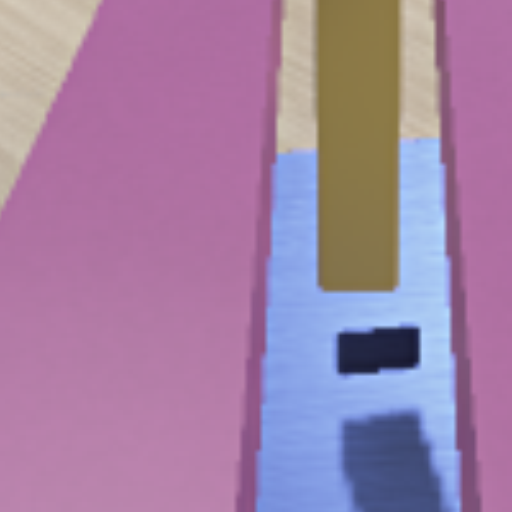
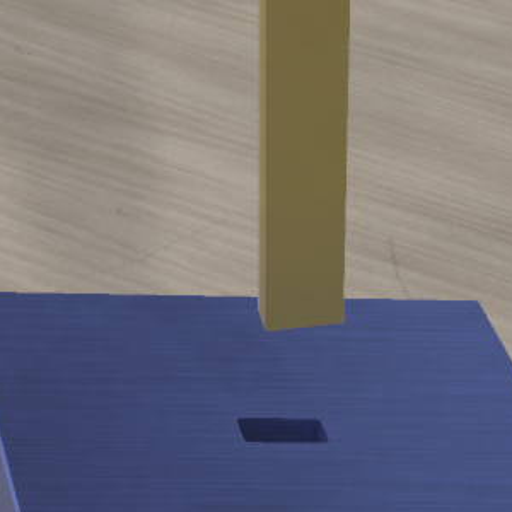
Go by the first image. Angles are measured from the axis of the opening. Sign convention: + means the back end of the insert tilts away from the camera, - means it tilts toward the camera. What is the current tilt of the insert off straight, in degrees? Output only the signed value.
+5
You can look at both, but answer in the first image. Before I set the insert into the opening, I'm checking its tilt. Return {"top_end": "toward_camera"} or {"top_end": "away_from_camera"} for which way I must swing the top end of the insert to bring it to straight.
{"top_end": "toward_camera"}
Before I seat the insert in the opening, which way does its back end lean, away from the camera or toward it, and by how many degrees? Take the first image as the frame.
Away from the camera, by 5 degrees.
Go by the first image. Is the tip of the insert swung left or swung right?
It's swung left.
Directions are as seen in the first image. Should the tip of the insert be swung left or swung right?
It should be swung right.
